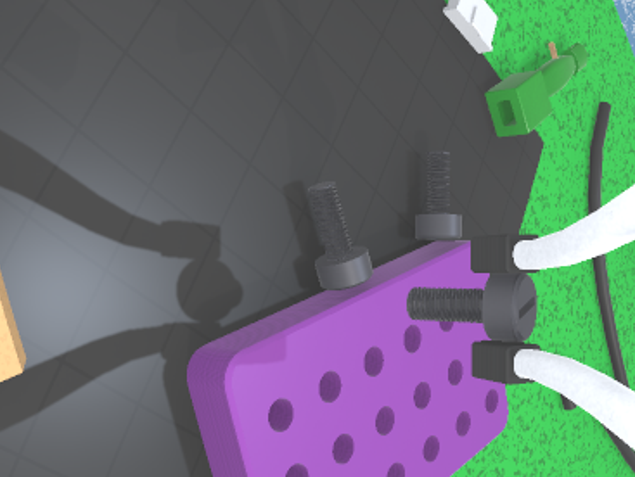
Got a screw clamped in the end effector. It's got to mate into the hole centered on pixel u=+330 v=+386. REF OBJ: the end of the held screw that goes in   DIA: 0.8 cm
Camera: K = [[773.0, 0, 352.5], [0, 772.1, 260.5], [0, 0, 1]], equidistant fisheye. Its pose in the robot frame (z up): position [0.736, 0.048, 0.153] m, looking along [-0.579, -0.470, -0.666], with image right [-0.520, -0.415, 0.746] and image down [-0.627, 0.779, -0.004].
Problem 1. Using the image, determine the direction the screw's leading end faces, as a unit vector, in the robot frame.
[0.13, 0.09, -0.99]

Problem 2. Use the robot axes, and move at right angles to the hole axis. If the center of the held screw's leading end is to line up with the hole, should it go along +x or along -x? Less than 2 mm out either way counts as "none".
-x

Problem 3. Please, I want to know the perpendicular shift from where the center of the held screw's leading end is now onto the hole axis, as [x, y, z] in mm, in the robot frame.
[-14.2, 17.6, 0.0]

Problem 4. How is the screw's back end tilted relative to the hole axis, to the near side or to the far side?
Far side

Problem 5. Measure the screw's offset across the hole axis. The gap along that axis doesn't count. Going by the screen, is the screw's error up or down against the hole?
The error is up on the screen.

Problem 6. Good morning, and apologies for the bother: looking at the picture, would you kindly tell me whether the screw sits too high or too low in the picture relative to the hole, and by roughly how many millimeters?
Too high, by 22.4 mm

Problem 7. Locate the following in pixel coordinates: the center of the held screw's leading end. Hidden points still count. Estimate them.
(413, 303)

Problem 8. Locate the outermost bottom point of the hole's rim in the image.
(328, 403)

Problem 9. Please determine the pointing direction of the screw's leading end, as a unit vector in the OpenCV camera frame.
[-0.84, -0.01, 0.54]

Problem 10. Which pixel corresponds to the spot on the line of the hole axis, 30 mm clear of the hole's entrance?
(423, 399)

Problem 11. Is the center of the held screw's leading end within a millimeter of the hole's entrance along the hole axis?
No

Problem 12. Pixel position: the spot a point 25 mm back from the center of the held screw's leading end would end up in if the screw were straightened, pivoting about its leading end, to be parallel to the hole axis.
(505, 306)

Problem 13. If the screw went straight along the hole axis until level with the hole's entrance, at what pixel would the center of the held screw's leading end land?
(329, 300)
